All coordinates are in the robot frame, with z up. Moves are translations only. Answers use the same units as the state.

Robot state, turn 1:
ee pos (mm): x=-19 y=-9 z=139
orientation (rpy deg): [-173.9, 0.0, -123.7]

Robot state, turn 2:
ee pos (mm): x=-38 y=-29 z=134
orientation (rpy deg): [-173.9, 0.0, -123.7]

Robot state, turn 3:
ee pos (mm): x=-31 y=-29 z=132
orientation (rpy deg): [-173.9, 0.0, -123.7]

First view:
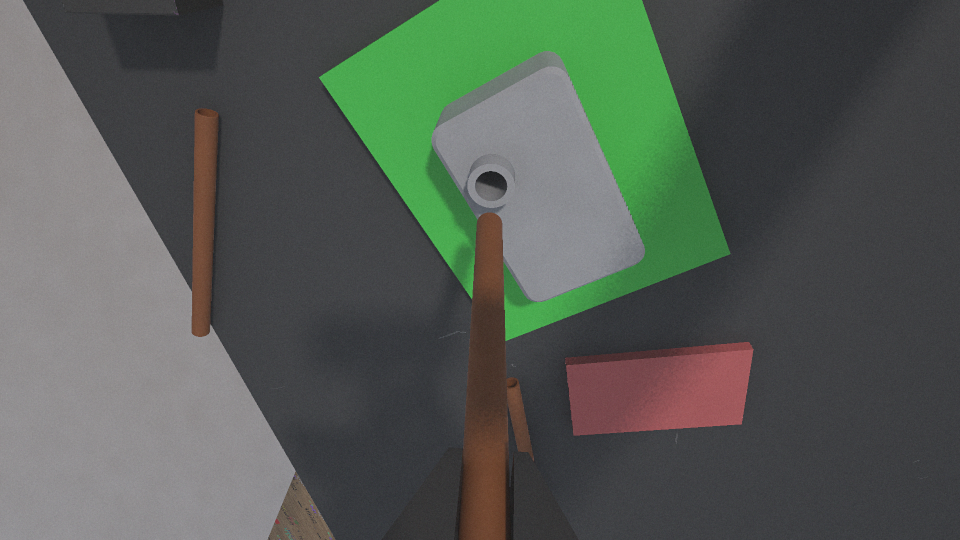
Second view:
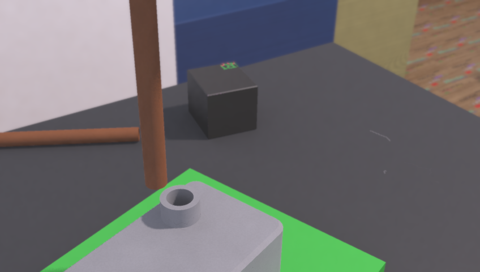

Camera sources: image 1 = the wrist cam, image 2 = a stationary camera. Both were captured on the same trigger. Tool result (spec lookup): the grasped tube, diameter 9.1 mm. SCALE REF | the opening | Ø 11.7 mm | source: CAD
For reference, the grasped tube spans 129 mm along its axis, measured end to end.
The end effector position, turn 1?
x=-19 y=-9 z=139
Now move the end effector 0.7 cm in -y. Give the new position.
x=-31 y=-36 z=132
